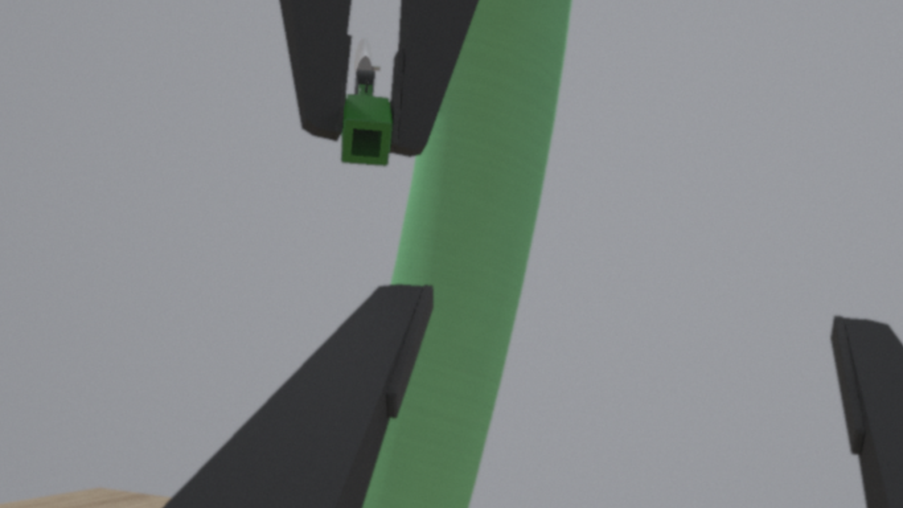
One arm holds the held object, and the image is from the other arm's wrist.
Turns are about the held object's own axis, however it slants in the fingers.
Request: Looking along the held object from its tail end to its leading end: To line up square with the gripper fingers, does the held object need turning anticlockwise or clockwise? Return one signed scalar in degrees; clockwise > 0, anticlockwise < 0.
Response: -10

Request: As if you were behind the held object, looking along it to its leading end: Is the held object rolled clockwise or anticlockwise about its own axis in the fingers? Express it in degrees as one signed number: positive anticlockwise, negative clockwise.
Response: -10

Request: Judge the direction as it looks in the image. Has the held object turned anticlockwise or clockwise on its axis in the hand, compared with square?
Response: Anticlockwise

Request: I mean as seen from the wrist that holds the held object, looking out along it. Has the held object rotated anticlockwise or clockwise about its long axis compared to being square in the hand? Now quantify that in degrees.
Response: Clockwise, 10°
